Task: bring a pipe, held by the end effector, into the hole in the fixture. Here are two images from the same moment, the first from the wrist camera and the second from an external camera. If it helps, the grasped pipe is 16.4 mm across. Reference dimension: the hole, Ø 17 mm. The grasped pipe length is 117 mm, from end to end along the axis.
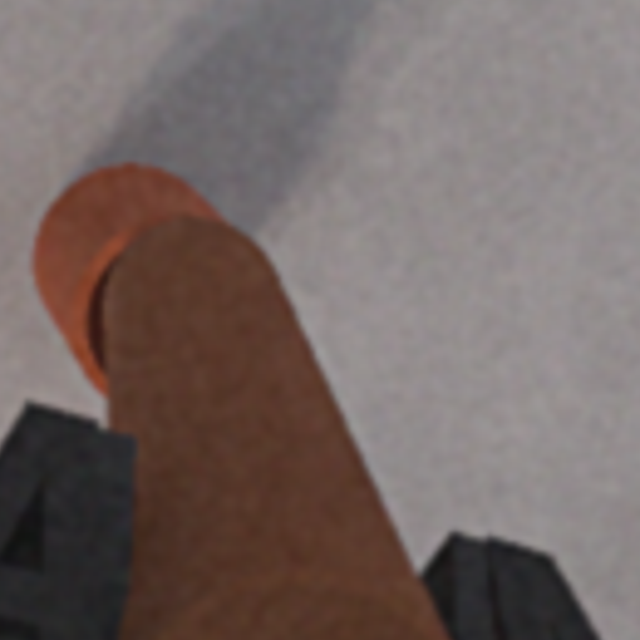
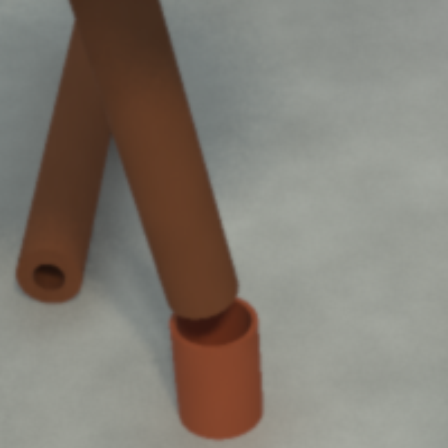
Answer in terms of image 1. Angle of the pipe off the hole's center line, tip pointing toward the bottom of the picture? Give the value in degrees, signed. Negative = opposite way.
4

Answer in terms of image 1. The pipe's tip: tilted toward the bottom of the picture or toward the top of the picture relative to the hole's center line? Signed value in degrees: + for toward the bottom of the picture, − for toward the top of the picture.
4

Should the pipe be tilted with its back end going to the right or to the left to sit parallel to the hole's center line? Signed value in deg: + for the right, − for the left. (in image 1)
9

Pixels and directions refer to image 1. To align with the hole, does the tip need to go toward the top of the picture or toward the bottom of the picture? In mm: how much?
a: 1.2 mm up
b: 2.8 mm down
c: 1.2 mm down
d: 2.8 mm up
b

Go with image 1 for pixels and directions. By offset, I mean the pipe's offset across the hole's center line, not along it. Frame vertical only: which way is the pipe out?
Toward the top

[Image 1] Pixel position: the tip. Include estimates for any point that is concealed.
[194, 306]

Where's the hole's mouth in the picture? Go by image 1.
[175, 318]

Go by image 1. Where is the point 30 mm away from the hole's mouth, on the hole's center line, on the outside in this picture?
[245, 407]

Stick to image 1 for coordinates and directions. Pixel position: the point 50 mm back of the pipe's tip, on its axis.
[222, 426]

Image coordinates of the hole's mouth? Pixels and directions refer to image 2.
[213, 321]

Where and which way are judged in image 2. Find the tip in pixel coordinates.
[202, 292]

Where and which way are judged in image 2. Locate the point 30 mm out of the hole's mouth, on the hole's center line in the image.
[204, 208]

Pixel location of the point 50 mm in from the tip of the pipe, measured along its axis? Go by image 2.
[147, 108]

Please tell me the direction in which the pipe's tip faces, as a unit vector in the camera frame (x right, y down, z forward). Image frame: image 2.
[0.17, 0.57, 0.80]

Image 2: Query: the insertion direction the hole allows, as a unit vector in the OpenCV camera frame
[0.02, 0.66, 0.76]

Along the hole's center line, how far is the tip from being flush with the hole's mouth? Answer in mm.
6.7 mm

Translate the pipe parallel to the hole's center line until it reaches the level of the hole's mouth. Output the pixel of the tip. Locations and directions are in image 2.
[204, 316]

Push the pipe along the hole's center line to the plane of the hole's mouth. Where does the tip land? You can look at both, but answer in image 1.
[179, 289]

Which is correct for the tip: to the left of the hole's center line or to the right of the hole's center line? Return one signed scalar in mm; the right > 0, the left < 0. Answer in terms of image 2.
-1.9

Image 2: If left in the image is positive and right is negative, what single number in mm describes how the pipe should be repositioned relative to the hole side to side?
-1.9 mm
